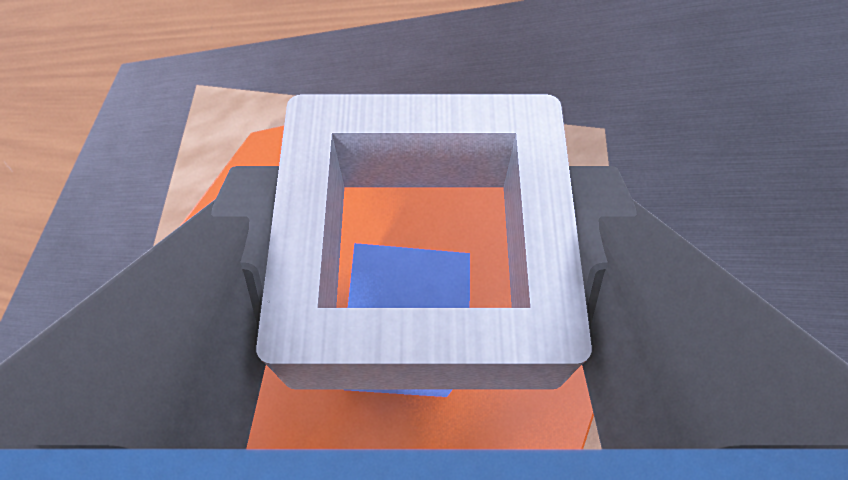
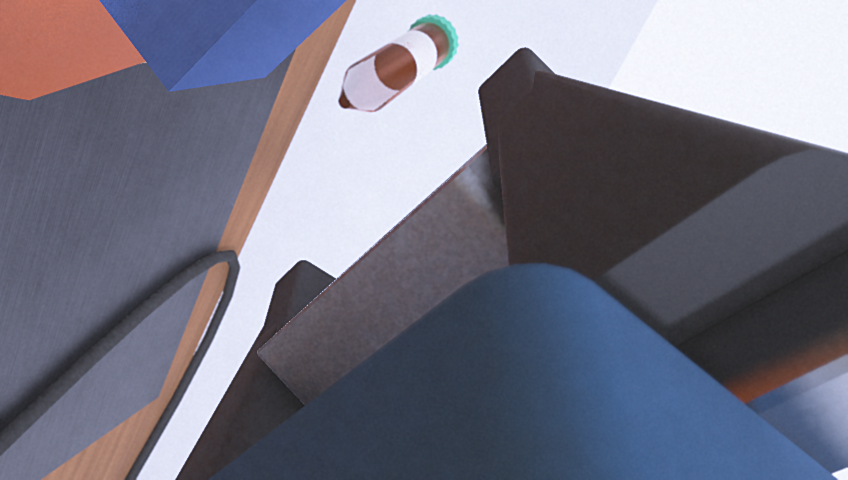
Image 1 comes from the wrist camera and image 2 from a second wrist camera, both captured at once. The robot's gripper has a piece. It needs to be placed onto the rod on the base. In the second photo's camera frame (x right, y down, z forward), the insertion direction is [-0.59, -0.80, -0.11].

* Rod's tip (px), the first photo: (409, 303)
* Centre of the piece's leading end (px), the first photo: (423, 259)
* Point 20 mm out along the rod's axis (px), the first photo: (421, 260)
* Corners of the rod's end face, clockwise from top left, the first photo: (354, 243), (470, 253), (469, 367), (342, 358)
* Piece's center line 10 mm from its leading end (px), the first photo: (423, 227)
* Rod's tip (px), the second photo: (275, 31)
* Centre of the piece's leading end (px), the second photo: (401, 220)
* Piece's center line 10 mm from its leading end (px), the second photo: (451, 276)
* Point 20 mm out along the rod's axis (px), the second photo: (364, 153)
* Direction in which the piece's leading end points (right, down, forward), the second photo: [-0.67, -0.74, -0.05]
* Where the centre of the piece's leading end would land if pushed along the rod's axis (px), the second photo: (261, 29)
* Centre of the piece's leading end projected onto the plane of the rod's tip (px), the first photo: (405, 325)
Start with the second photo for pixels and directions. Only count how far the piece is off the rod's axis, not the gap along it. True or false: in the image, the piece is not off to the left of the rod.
False
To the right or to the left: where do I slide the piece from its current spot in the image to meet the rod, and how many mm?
To the right, 1.4 mm
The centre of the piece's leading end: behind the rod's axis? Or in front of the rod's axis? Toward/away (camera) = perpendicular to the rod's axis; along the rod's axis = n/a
In front
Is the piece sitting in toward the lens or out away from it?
in
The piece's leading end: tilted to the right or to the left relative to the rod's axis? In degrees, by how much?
5.8 degrees left
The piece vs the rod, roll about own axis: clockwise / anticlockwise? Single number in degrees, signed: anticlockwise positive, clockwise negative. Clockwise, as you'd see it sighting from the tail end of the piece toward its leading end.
2.4
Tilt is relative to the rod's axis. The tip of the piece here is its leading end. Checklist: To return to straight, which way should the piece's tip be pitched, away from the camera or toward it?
The tip should be pitched 3.0° toward the camera.
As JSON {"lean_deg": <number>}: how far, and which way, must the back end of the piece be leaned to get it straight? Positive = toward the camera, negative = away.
{"lean_deg": -3.0}
